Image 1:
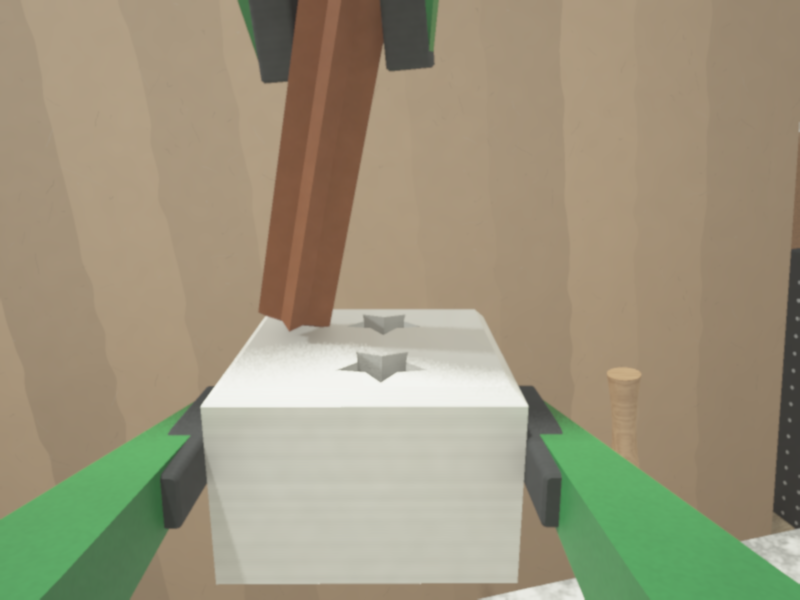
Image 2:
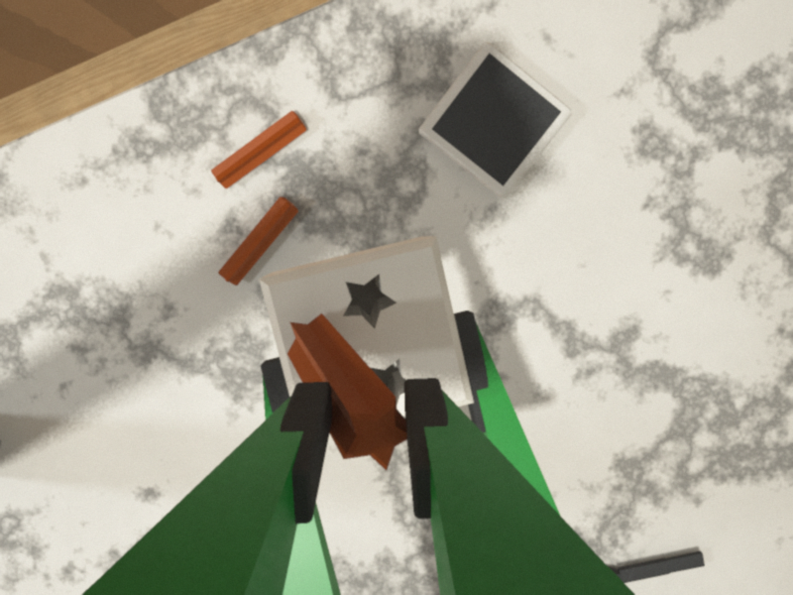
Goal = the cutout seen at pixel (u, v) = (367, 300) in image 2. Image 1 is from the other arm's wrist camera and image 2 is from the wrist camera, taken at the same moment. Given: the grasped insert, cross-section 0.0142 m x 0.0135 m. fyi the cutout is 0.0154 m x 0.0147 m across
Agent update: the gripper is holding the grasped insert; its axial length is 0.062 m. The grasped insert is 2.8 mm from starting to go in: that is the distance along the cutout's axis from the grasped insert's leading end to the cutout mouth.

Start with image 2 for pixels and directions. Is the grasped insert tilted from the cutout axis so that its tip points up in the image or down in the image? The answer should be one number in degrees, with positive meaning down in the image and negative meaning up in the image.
-7

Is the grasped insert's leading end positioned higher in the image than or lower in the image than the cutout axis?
lower

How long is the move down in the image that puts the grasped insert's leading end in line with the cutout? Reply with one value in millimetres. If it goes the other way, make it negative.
-9.5

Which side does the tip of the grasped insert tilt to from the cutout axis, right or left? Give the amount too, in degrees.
14° left

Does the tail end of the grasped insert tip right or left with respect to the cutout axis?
right
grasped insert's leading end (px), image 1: [295, 317]
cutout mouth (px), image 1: [383, 323]
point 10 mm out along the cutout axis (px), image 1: [383, 276]
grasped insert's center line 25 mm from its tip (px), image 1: [314, 198]
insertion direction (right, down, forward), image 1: [0.00, 0.97, 0.26]
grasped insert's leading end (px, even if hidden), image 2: [310, 337]
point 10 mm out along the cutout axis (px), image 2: [369, 304]
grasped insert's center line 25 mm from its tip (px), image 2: [331, 368]
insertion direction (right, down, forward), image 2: [-0.09, -0.10, 0.99]
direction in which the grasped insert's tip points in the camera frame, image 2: [-0.33, -0.22, 0.92]
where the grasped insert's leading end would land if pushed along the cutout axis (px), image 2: [310, 335]
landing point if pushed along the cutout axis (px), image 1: [296, 331]

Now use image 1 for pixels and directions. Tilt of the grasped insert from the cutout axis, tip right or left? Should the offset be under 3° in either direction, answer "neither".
left

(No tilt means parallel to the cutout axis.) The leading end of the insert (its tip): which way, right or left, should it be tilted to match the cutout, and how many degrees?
Right, 11°
